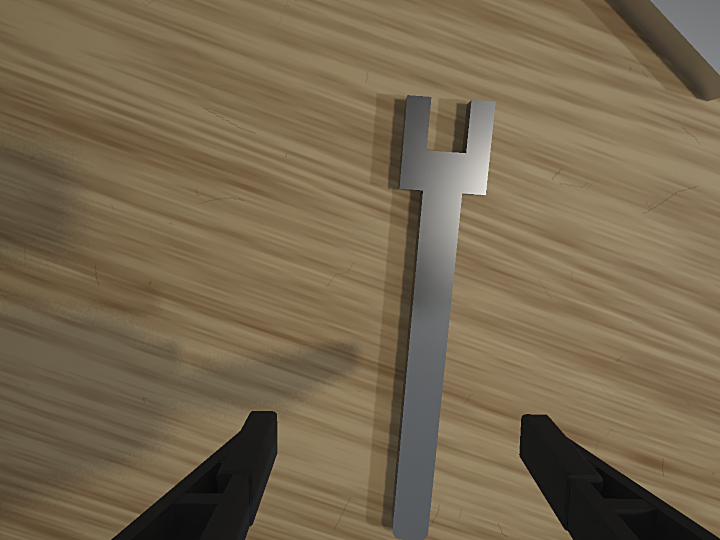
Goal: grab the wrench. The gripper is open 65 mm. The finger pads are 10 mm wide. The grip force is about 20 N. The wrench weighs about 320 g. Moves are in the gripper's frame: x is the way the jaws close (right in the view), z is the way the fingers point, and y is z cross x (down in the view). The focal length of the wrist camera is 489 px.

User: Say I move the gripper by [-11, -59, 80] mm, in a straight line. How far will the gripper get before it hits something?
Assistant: All the way

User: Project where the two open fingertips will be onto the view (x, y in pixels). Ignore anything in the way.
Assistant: [282, 209] and [439, 210]

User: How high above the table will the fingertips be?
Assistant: 24 mm
